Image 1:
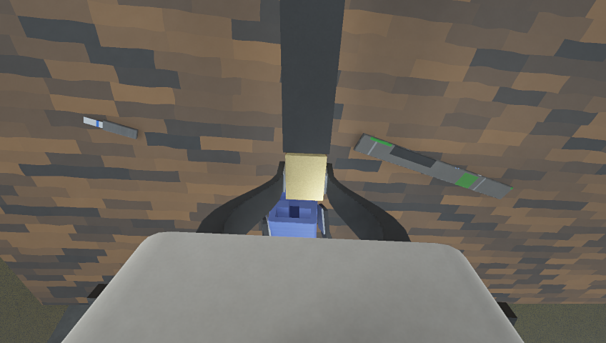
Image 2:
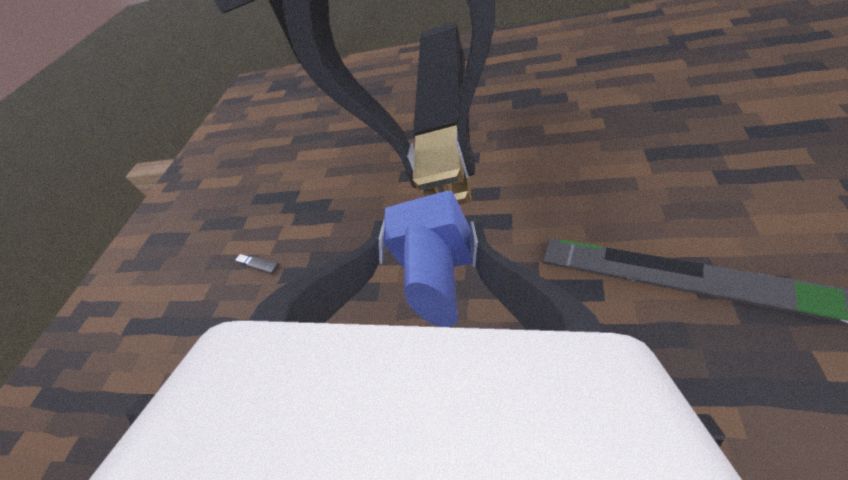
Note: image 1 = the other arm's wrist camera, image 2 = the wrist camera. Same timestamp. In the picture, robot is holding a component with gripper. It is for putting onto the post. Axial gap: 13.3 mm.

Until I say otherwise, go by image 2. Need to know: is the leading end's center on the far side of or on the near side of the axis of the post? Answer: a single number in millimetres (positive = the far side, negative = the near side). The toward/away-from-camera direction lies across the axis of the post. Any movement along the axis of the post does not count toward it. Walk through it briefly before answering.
Image 2: leading end at (429, 220), post at (442, 194)
Image 1: leading end at (294, 204), post at (304, 190)
Let g be the gap along the axis, d the offset away from image 2's camera, and s the offset to the right in image 2
s ≈ -5.9 mm
In image 2 it looks 11.1 mm out along the axis: 0.71 g + 0.71 d + 0.02 s = 11.1
In image 1 it looks 9.5 mm out along the axis: 0.74 g - 0.64 d - 0.21 s = 9.5
Solving: g = 13.3 mm, d = 2.5 mm
=> 2.5
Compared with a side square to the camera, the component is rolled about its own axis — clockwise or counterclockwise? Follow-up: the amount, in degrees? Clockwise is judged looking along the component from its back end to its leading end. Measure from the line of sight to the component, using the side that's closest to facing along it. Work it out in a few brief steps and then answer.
Across its leading end, its midline runs from (397, 228) to (462, 211)
Square to the camera, that would run from (394, 221) to (463, 218)
So it's rolled about 19° counterclockwise
=> counterclockwise, 19°
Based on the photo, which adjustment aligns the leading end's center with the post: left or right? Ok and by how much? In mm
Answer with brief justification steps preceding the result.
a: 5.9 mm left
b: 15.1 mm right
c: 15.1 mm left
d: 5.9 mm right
Leading end at (429, 220), post at (442, 194)
Gap along the axis ≈ 13.3 mm
Pushed straight on, it lands at (429, 198)
Its miss has a component of 13.1 px left
Scale that way ≈ 2.21 px/mm
Offset = 13.1 / 2.21 = 5.9 mm
=> d
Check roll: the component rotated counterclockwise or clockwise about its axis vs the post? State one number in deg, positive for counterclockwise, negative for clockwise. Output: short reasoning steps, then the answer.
Across its leading end, its midline runs from (397, 228) to (462, 211)
Matched to the post, that would run from (397, 227) to (462, 212)
So it's rolled about 2° counterclockwise
=> 2
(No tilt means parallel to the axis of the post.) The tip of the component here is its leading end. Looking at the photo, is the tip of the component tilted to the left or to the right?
To the left.
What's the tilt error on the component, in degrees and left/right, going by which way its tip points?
3° left
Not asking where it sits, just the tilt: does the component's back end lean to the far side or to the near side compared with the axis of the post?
far side
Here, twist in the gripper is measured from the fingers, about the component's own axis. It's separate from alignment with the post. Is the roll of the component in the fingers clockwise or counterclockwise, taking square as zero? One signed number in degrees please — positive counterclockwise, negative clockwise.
21
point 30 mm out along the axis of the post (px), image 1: (303, 222)
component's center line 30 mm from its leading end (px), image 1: (295, 232)
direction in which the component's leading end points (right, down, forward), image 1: [-0.01, -0.75, -0.66]
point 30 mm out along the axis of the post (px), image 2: (443, 247)
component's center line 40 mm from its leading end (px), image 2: (432, 303)
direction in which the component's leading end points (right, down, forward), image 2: [-0.02, -0.81, 0.59]
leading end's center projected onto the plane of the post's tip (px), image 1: (294, 189)
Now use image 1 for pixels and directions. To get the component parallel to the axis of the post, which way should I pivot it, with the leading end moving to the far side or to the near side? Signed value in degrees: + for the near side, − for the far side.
-4
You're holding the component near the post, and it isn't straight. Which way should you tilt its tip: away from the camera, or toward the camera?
away
